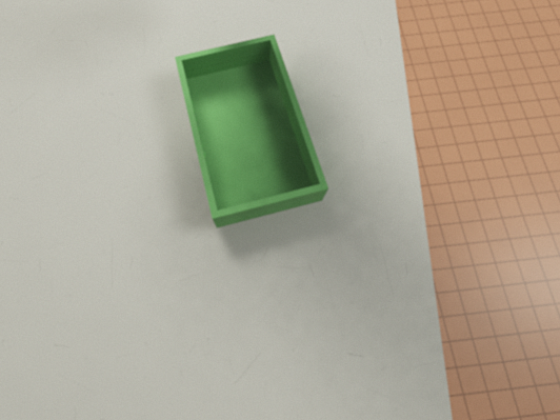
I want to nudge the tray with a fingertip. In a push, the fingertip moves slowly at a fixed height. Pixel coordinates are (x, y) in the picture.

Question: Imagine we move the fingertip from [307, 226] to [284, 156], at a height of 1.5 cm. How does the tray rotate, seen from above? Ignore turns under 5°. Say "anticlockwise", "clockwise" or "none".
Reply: anticlockwise
